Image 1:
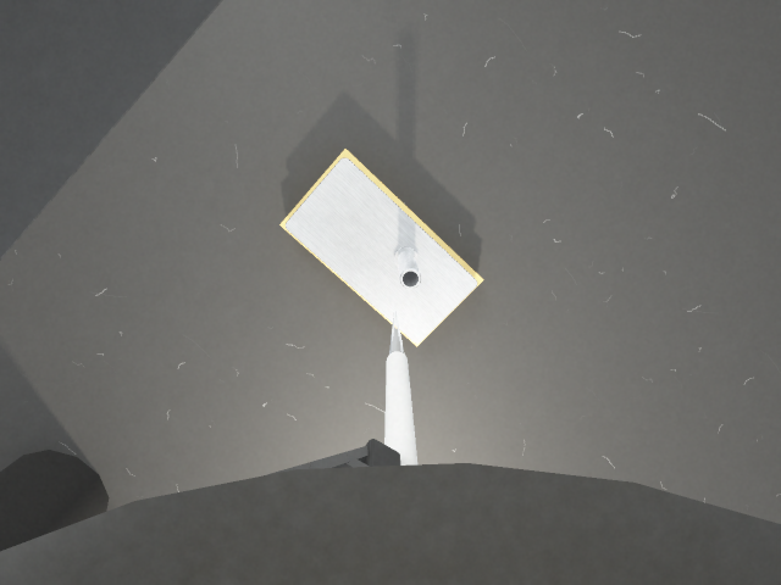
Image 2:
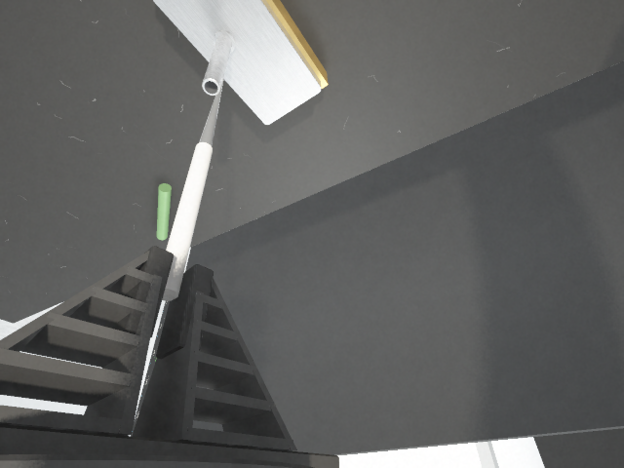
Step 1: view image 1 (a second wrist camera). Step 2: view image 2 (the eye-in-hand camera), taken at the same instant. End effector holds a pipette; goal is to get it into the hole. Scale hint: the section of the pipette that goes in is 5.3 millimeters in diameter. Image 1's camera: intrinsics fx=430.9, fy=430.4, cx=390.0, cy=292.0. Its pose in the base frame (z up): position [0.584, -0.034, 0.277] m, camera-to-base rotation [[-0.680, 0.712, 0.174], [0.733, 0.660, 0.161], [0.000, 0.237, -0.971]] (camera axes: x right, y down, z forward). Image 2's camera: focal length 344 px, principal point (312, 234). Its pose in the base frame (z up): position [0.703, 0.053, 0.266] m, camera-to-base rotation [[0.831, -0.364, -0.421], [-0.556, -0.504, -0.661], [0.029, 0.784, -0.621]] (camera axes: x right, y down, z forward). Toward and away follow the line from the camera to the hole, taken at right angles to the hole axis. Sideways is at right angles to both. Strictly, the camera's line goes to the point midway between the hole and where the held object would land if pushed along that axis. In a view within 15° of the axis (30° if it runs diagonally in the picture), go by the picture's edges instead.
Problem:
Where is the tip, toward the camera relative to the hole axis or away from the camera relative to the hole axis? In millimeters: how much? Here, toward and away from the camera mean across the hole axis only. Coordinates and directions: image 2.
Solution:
Toward, 13 mm

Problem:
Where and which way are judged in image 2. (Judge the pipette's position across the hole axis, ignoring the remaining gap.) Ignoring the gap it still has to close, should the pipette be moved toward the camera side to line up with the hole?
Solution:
No

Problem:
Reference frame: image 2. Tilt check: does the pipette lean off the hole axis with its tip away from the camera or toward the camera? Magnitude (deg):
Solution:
0 degrees
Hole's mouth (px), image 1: (410, 279)
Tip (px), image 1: (395, 311)
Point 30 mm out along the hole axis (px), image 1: (414, 295)
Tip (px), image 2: (222, 79)
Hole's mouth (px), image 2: (211, 87)
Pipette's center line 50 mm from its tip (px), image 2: (206, 141)
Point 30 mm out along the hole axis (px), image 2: (201, 119)
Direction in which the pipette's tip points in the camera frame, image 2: [-0.03, -0.78, 0.62]
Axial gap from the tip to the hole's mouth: 11 mm
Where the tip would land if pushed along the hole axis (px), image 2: (225, 68)
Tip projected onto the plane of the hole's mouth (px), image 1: (394, 304)
